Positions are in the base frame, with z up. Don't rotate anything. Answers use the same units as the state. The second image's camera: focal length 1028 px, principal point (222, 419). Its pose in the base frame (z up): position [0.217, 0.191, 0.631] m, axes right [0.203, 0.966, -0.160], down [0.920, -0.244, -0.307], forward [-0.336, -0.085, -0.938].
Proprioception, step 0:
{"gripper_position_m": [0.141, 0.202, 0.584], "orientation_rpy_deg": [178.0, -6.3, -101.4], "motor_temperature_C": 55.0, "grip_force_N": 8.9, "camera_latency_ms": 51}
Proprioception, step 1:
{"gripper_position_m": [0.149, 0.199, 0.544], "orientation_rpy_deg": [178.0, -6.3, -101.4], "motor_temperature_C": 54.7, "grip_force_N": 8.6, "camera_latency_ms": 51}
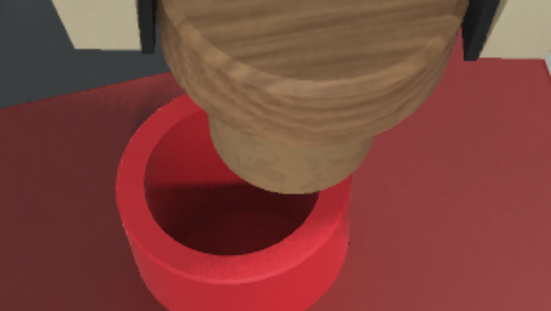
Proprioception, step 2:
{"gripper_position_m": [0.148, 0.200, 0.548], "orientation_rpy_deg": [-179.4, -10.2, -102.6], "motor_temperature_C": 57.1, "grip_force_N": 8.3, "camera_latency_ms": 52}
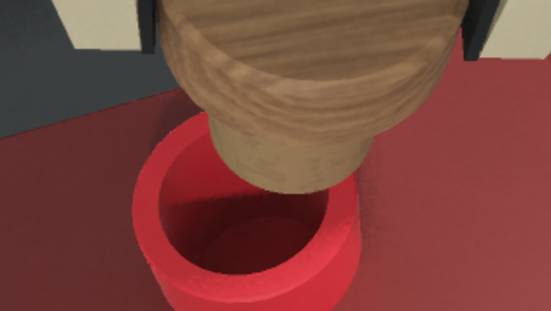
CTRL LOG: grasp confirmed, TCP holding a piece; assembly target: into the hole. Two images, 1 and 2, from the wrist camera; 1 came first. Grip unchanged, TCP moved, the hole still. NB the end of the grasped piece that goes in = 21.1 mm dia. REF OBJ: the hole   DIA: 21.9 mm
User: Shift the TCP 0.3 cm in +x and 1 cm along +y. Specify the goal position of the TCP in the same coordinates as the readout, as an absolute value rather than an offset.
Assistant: [0.151, 0.210, 0.548]
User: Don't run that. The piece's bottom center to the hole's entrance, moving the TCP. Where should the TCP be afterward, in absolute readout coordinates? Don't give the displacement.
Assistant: [0.149, 0.192, 0.536]
